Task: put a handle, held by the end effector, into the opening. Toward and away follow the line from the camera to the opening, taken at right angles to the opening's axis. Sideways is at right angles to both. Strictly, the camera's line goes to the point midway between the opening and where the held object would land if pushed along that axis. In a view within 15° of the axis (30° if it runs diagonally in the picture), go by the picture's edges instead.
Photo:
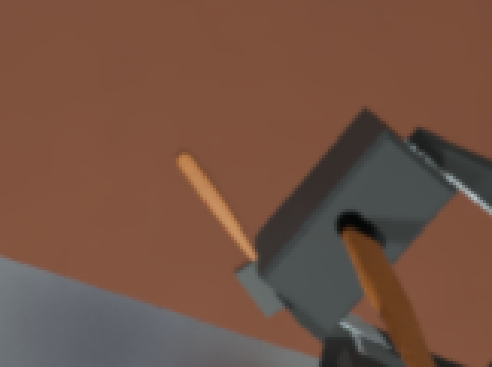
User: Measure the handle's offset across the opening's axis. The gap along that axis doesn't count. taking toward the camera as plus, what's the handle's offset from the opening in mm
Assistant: +1.4 mm

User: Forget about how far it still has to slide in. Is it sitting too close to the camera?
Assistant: Yes

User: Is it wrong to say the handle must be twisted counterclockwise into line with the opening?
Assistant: Yes

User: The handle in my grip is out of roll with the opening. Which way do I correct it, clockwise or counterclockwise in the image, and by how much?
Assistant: Clockwise, by 11°.
